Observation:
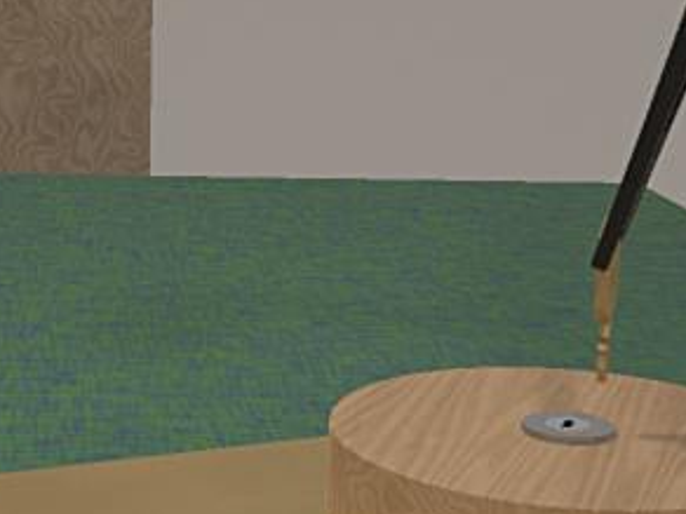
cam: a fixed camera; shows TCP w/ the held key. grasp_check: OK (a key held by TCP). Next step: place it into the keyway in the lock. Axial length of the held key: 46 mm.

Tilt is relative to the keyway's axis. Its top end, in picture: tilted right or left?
left
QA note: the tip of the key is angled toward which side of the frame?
Right
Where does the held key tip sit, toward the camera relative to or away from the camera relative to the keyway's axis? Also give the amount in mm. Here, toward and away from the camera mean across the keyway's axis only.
Can't tell exactly from this view: probably between 8.0 mm toward and 3.0 mm away. A closer look or another angle would help.
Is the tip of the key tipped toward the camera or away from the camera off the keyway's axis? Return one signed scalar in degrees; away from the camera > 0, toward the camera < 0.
2.7
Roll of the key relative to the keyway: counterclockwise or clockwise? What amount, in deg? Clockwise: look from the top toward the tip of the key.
Hard to tell from this view: somewhere between 35.0° clockwise and 8.0° counterclockwise. I'd look again from closer, or from another side.
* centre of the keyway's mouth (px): (568,423)
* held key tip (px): (601,381)
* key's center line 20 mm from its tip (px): (605,313)
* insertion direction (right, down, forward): [-0.04, 0.95, 0.31]
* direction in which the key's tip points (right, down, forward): [0.00, 0.94, 0.35]
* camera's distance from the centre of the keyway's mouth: 53.7 cm
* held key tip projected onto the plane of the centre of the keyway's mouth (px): (596,429)
